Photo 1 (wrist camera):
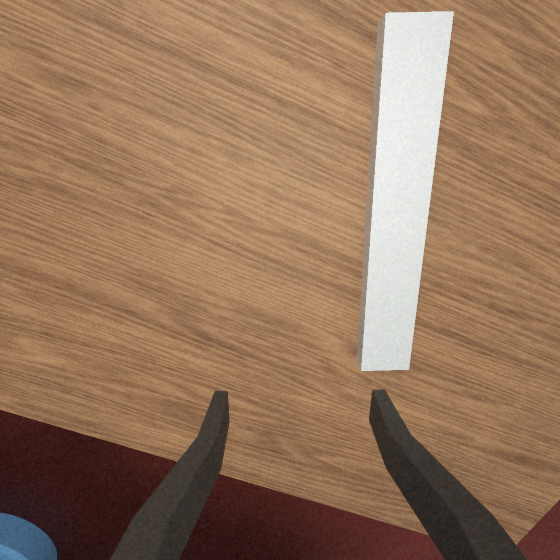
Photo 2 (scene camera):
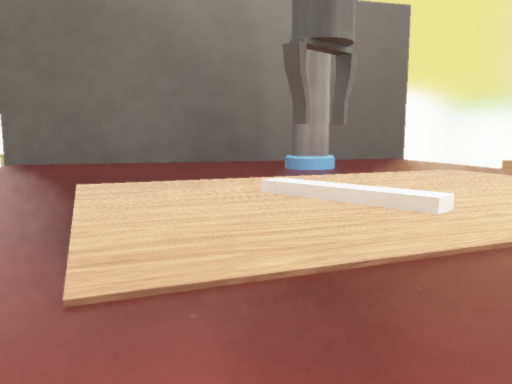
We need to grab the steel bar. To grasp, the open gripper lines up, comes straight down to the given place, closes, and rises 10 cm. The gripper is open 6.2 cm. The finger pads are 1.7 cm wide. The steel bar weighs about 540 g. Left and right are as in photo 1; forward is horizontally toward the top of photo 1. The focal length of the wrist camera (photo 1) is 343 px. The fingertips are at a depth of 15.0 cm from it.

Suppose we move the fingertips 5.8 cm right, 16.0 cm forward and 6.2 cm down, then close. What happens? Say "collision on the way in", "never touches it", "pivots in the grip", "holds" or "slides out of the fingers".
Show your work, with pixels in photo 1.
Open fingertips: [356, 19] and [494, 19]
Their height above the table: 0.8 cm
Way in: clear.
The fingers overlap it by 0.5 cm from their tips.
Width at the pads: 2.9 cm
Once gripped, the pads press on it head-on.
Weight: about 540 g
Center of mass: [395, 220], 8.8 cm horizontally from the middle of where it's gripped
That's more twist than the pads can resist.
Answer: pivots in the grip

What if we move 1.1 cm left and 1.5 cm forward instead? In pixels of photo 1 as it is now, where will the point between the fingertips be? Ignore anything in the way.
[273, 377]

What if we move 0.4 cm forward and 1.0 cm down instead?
[297, 383]

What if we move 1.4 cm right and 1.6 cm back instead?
[329, 434]

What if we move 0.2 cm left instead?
[295, 406]
